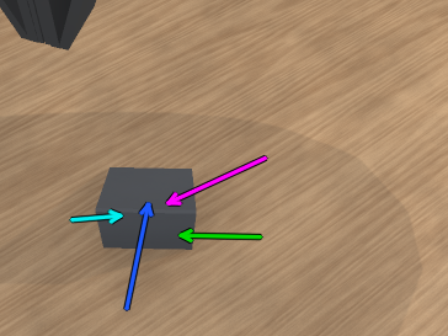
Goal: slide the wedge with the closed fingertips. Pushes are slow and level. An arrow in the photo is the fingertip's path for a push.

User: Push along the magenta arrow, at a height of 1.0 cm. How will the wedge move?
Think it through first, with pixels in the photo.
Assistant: The push goes from [265, 158] to [168, 202].
In the photo, it goes mostly left.
The center of mass is at [148, 207].
The push's line passes through the center of mass.
Pushing left, through the center of mass, slides it with almost no turn.
Answer: It slides along with almost no turn.
